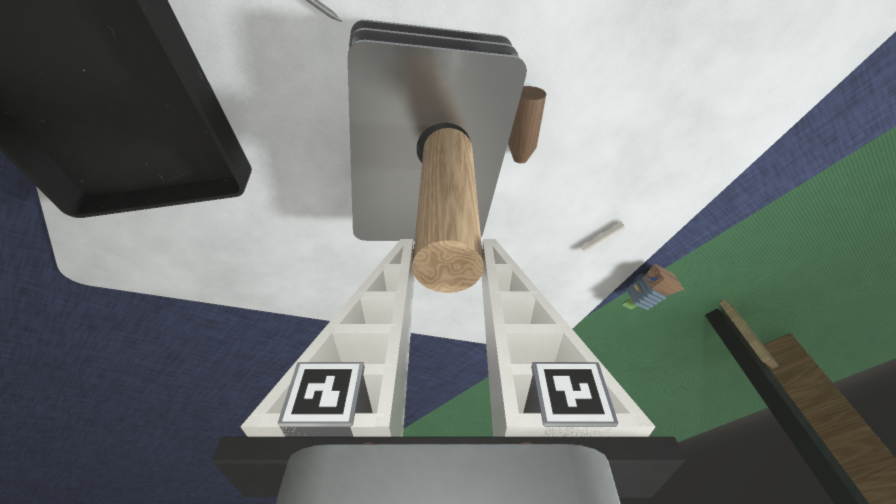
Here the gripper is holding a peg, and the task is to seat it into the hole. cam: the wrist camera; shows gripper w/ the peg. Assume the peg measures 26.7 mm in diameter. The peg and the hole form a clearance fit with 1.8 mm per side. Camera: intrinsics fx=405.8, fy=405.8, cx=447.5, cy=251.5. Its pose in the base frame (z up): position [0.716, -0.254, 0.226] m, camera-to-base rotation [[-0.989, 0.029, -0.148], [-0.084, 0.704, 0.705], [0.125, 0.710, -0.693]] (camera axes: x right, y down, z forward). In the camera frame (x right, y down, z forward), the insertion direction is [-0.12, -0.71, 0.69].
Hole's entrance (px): (443, 148)
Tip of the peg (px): (447, 151)
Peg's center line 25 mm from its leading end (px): (447, 174)
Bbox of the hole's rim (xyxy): [416, 122, 470, 171]
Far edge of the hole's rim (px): (448, 170)
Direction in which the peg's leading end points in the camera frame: [0.00, -0.66, 0.75]
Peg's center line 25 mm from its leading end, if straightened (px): (454, 178)
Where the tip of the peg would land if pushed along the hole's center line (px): (447, 149)
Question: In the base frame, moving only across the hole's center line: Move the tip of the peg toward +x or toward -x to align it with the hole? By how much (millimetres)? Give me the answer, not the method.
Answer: 2.1 mm +x
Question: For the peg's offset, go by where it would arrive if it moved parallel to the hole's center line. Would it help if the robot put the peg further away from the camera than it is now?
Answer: No
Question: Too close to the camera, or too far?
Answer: Too far.
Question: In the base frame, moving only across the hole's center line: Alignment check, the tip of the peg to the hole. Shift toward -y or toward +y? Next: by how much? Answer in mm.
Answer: 0.6 mm -y
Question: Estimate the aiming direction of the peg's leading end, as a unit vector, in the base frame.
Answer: [-0.13, 0.07, -0.99]
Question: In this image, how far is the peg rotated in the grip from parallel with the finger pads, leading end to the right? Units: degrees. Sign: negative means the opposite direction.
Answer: 0
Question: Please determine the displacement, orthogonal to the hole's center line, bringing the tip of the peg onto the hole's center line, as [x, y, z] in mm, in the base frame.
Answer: [2.1, -0.6, 0.0]
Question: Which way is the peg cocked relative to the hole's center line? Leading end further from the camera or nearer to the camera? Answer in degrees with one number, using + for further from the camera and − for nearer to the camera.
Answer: +6
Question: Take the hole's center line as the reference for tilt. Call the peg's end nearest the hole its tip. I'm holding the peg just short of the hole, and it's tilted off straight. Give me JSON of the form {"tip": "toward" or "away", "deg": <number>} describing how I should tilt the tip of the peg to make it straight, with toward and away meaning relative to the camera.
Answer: {"tip": "toward", "deg": 6}
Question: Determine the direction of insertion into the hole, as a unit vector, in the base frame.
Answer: [0.00, 0.00, -1.00]
